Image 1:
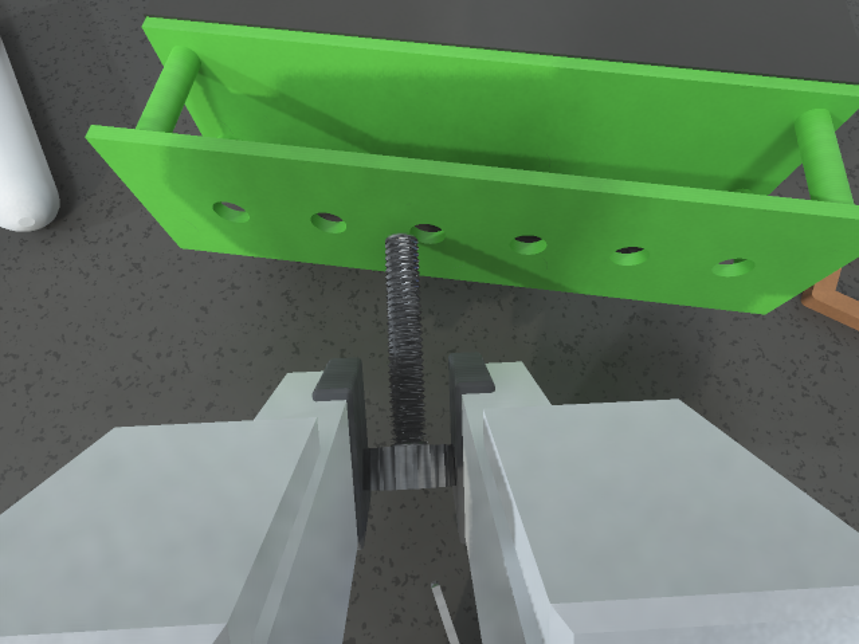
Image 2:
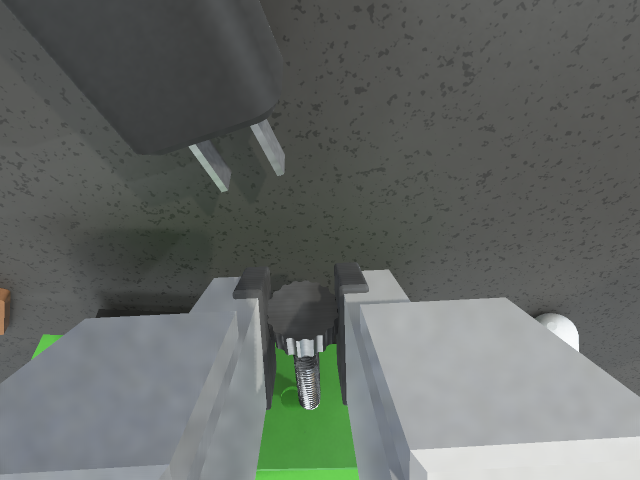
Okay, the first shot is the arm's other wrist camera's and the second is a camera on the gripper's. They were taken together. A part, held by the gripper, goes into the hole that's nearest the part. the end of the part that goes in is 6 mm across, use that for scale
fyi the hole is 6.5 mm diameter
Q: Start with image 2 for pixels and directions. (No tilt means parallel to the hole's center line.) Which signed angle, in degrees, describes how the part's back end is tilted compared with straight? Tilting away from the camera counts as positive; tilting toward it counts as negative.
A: +2°
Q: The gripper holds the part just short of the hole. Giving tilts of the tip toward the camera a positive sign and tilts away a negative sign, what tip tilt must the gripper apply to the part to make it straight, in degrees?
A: -2°
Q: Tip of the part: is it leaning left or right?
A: Right.
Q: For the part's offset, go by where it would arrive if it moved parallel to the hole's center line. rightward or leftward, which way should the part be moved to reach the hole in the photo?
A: leftward
